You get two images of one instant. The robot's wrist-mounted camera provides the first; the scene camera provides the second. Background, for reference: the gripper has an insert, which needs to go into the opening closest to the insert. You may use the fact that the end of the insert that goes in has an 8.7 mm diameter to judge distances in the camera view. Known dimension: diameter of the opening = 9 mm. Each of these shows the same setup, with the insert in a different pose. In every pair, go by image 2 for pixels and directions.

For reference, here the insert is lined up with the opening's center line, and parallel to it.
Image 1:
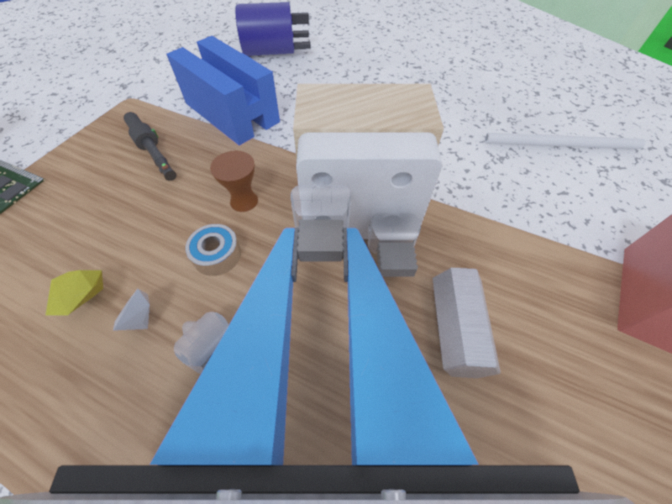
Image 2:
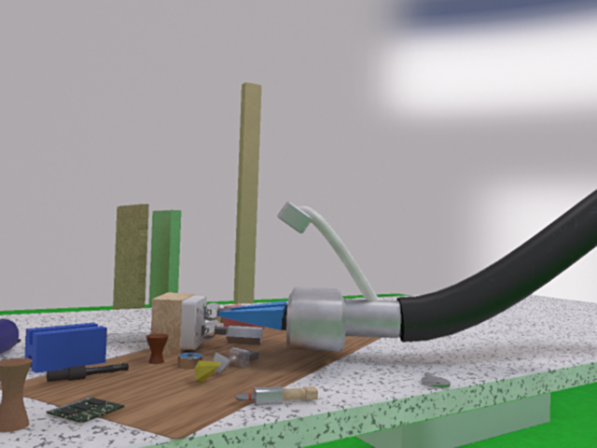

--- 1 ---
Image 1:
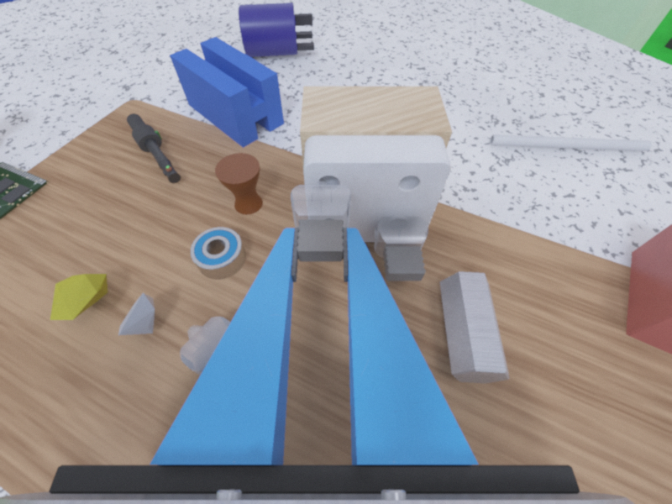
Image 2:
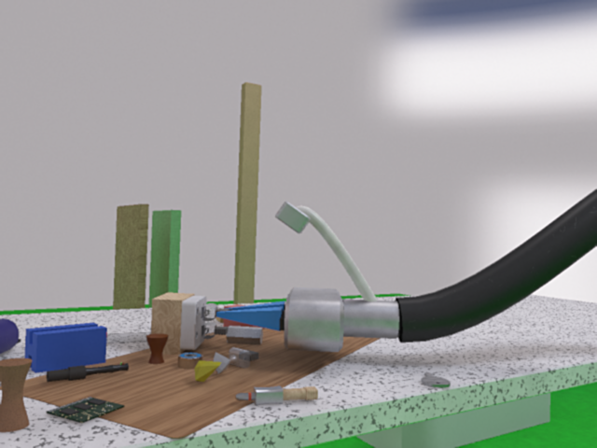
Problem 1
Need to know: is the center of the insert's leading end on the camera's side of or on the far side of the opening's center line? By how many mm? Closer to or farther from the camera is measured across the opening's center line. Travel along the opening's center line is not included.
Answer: Camera's side, 3 mm
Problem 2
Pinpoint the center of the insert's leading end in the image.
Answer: (197, 311)

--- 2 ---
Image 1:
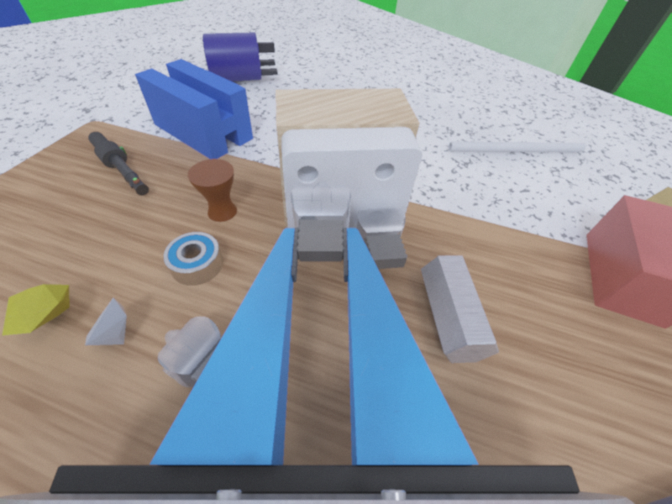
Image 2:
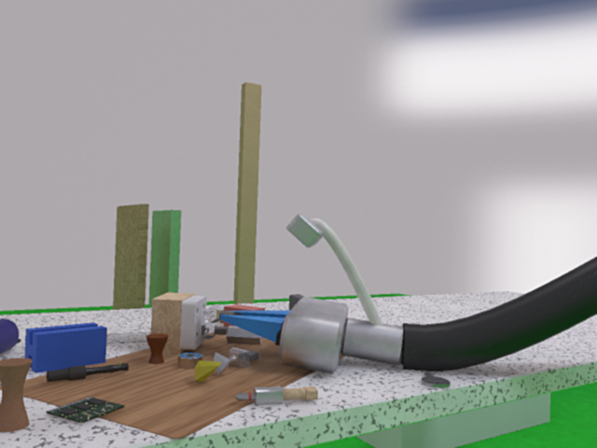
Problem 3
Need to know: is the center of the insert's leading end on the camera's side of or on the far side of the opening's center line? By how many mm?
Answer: Far side, 6 mm
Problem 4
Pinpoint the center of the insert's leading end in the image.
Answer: (203, 311)
